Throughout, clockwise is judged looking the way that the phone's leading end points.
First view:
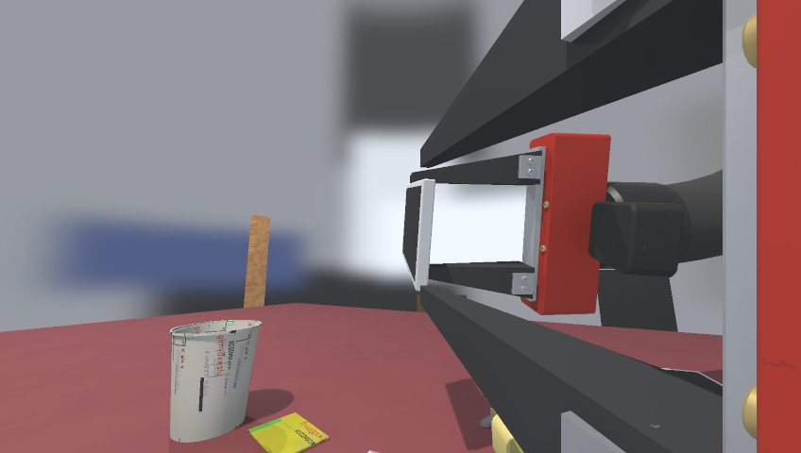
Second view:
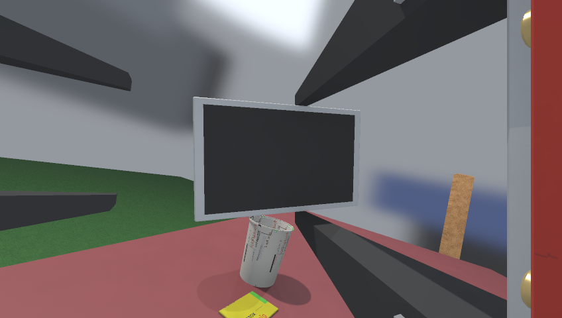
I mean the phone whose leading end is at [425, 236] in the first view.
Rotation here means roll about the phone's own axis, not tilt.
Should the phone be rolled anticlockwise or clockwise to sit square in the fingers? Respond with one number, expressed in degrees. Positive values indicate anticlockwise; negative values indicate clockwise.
-3
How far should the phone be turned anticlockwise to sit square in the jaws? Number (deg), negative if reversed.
-3
